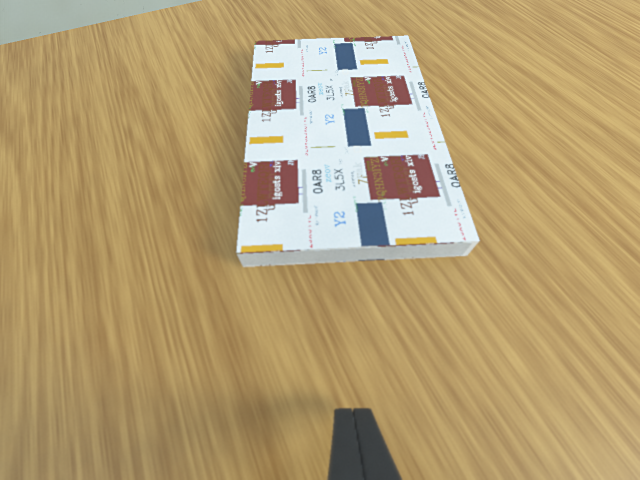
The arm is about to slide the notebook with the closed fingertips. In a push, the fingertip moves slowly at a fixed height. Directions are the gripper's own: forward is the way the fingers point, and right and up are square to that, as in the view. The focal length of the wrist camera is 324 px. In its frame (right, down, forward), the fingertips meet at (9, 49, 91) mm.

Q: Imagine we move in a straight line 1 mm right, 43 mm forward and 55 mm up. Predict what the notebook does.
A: It slides along with almost no turn.

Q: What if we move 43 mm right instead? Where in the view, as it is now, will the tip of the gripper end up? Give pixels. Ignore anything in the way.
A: (506, 412)
